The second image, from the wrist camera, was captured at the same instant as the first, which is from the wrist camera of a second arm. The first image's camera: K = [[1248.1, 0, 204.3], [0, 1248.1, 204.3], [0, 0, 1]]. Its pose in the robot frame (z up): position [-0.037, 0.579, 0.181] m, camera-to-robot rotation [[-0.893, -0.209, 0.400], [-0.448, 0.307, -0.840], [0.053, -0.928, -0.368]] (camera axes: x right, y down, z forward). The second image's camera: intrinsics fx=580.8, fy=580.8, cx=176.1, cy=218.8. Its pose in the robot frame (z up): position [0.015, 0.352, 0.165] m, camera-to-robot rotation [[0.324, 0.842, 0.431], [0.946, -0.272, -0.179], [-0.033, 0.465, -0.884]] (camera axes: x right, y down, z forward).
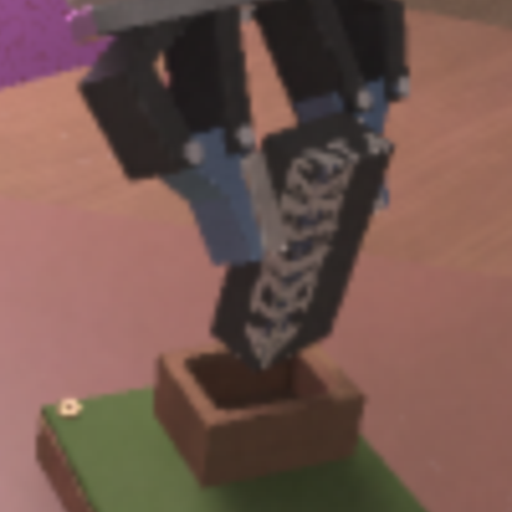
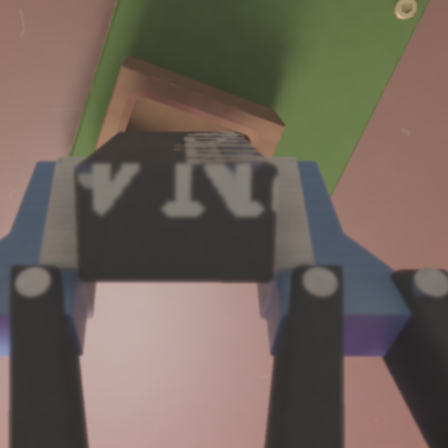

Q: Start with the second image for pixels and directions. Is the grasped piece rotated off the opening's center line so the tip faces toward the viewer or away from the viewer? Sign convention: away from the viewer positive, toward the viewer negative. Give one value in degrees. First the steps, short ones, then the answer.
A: Tip at (177, 167)
50 mm back along its center line: (176, 216)
If it were straight, that would be at (178, 269)
The difference has a component of 51.2 px toward the viewer
At about 6.25 px/mm, that's 51.2 / 6.25 = 8.2 mm
Its back end leans asin(8.2 / 50) = 9° that way, so its tip points away from the viewer
Final answer: 9
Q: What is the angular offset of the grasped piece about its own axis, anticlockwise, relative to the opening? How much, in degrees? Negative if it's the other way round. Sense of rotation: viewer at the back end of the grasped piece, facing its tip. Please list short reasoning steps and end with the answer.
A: Across its tip, its midline runs from (121, 167) to (233, 167)
Matched to the opening, that would run from (124, 148) to (229, 186)
So it's rolled about 20° anticlockwise
Final answer: 20
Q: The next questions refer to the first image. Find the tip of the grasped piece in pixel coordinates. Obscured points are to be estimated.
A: (269, 336)
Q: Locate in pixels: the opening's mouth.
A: (260, 373)
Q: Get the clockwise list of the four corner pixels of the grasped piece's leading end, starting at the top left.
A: (211, 335), (283, 302), (326, 337), (254, 372)
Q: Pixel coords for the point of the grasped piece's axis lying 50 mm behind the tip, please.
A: (324, 160)
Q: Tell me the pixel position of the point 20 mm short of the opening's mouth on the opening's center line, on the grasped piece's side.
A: (270, 302)
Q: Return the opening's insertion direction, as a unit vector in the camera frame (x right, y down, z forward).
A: [-0.09, 0.89, 0.45]
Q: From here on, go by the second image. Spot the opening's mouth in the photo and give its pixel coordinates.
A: (182, 155)
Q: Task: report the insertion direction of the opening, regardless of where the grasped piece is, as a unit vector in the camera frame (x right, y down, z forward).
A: [0.00, -0.38, 0.92]
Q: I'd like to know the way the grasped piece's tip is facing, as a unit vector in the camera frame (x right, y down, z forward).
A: [0.01, -0.23, 0.97]
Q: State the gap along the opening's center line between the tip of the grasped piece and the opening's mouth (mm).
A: 10.4 mm
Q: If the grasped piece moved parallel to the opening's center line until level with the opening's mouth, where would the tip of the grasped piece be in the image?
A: (177, 154)
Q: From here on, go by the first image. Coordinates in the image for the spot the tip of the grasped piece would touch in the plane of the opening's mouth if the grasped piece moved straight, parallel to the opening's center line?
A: (265, 372)
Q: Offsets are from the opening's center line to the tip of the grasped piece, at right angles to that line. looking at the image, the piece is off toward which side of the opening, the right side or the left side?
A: the right side
